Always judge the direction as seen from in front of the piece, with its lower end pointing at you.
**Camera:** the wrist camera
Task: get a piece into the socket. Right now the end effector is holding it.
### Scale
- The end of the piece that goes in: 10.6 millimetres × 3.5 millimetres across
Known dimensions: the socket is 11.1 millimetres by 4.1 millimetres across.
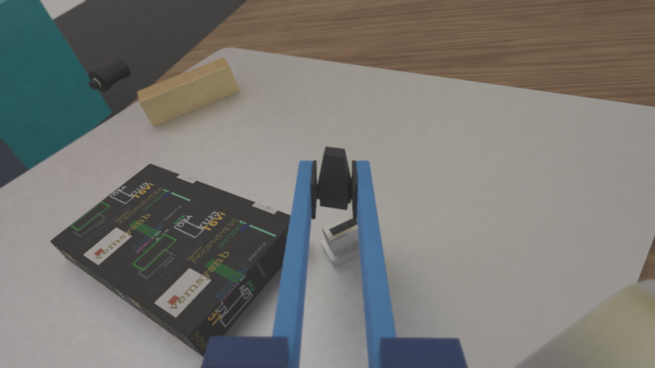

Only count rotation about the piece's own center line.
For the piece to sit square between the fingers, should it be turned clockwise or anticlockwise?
Clockwise
